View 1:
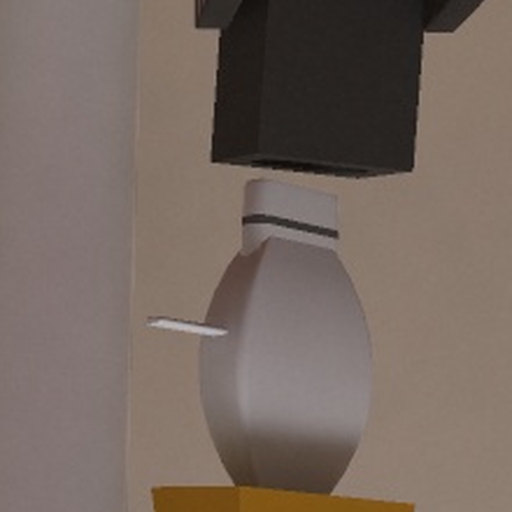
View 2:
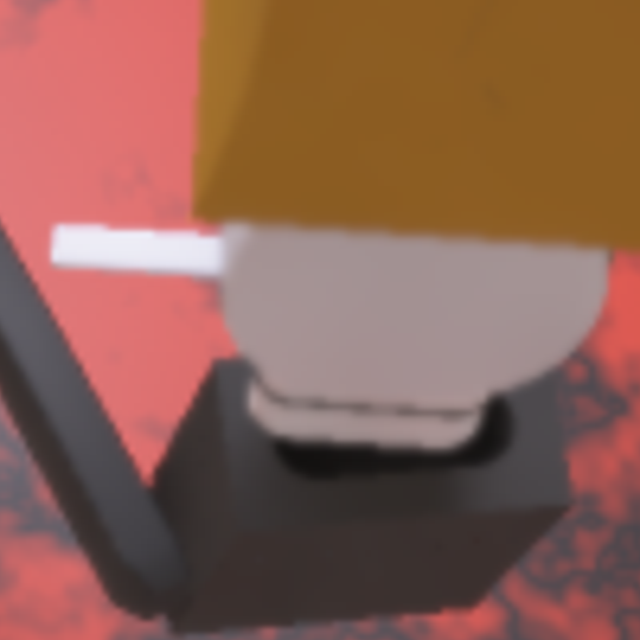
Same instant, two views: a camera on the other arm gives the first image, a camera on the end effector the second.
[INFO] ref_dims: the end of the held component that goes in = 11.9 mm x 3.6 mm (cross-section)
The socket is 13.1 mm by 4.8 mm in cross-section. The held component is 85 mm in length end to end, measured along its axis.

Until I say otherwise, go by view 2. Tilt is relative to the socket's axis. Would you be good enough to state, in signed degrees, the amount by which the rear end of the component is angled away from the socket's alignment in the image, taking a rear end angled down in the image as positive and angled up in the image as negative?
-9.0°

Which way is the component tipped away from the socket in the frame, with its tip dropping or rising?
dropping

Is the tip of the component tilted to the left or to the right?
The tip is tilted to the right.

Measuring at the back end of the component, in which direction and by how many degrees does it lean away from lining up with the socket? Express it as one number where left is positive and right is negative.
+3.6°

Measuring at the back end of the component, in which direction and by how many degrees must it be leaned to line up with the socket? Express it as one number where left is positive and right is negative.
-3.6°

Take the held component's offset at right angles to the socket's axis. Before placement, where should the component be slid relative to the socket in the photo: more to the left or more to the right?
It should be slid more to the right.

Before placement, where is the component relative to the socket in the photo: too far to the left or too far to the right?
It's too far to the left.

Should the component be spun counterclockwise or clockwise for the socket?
Counterclockwise

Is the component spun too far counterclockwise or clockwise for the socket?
Clockwise
